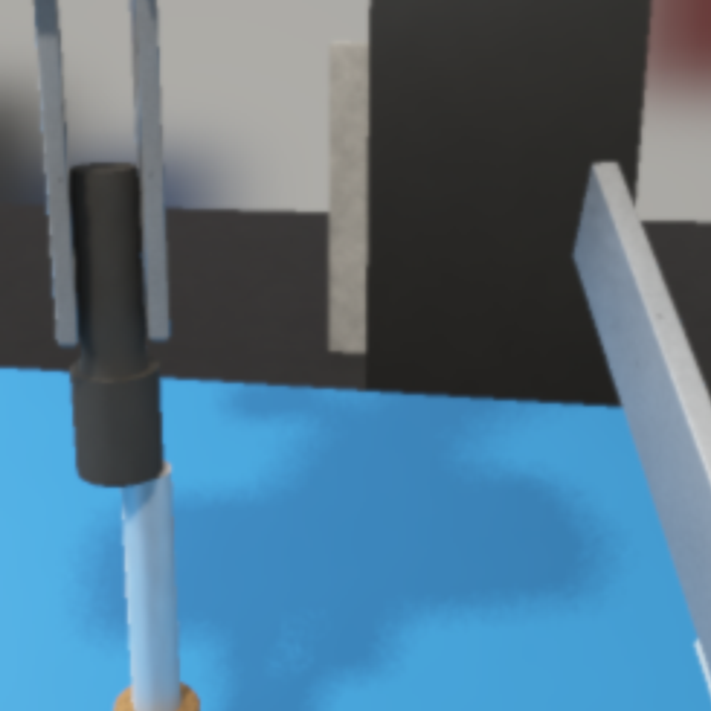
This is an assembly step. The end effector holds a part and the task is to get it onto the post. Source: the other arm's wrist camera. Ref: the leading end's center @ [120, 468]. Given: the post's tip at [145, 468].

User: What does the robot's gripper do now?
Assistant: Move the part 4 mm to the right. Then slide it straight on.
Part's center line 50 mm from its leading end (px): [104, 185]

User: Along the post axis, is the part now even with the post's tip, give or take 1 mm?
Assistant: Yes
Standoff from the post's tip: 0 mm
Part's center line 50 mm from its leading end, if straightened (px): [104, 187]
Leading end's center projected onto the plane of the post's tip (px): [120, 470]
